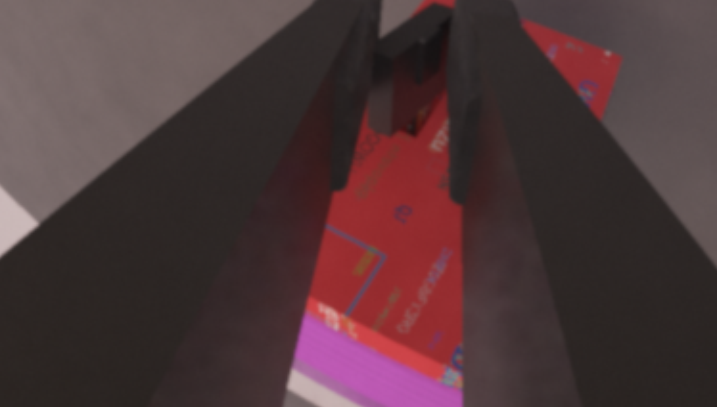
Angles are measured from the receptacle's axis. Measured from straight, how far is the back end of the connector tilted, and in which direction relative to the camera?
13°, away from the camera

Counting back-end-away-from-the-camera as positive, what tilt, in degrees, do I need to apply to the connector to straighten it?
-13 degrees

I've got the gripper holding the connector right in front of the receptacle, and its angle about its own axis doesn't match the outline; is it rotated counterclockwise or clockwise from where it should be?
It's rotated 6° clockwise from where it should be.

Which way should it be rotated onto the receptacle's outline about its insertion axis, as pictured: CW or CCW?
CCW

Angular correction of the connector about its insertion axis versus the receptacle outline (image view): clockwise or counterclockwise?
counterclockwise

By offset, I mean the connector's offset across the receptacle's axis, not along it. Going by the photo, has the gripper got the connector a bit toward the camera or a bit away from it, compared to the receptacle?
A bit toward the camera, 8.0 mm.

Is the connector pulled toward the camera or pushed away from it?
pulled

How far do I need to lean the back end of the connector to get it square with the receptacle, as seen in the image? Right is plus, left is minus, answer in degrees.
3°

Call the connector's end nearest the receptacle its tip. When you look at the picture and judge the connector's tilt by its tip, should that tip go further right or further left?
The tip should go further left.

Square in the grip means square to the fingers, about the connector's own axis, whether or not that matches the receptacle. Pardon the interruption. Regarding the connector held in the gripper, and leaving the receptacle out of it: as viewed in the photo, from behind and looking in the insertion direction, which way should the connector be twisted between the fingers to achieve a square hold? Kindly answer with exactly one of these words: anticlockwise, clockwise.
anticlockwise

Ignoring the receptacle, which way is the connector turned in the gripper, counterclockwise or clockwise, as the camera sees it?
It's turned clockwise in the gripper.

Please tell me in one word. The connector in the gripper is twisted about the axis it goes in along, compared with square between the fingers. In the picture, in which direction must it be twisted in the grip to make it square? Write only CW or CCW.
CCW

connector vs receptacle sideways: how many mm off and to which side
3.0 mm, left
